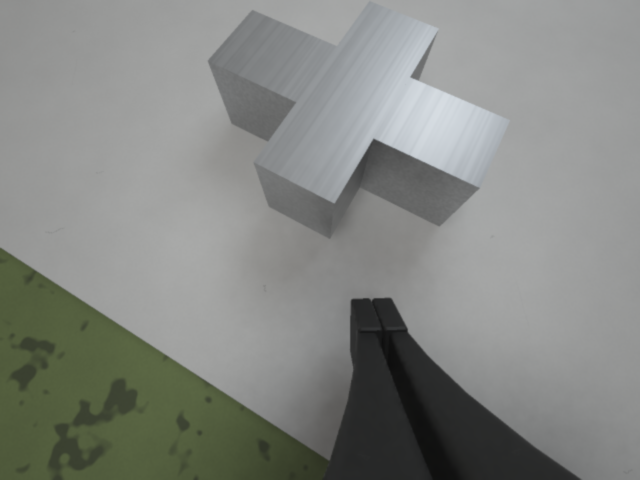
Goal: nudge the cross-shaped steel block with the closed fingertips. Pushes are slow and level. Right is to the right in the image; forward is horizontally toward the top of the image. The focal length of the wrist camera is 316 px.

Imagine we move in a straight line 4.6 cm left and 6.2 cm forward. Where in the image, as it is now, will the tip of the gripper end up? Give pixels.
(235, 146)

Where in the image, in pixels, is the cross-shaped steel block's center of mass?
(349, 122)

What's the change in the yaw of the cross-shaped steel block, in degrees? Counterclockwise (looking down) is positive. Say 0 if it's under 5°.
-18

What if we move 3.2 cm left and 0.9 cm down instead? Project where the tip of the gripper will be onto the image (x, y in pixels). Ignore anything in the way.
(267, 326)

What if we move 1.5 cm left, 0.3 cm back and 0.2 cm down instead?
(320, 334)

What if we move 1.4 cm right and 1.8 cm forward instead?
(412, 267)

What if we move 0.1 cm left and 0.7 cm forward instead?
(366, 299)
